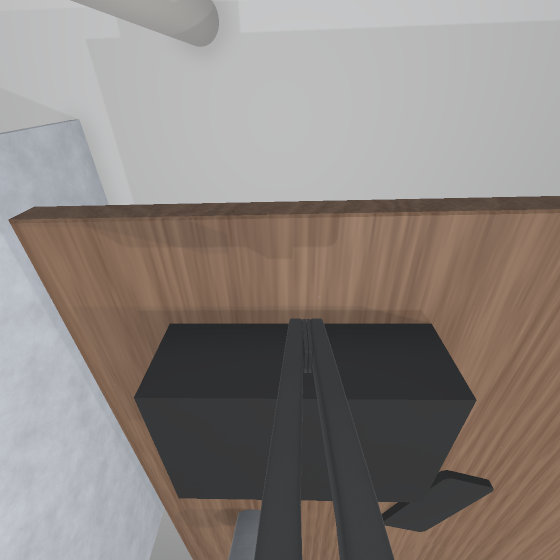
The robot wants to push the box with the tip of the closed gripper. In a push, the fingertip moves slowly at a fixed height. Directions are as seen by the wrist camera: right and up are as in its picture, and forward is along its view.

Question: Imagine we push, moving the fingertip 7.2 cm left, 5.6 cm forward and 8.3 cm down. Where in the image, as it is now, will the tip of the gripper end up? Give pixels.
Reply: [202, 428]

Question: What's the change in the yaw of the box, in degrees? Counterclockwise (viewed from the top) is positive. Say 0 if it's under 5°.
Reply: 24

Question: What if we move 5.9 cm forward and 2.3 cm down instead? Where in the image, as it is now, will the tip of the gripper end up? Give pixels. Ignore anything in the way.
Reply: [299, 346]

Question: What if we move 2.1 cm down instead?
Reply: [305, 367]

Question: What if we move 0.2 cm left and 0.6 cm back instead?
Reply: [302, 330]

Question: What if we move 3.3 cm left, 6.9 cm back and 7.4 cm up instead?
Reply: [225, 138]

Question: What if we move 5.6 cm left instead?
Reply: [204, 328]

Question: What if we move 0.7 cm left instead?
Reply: [292, 328]

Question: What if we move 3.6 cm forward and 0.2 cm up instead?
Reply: [301, 318]

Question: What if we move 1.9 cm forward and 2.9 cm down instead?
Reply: [303, 371]
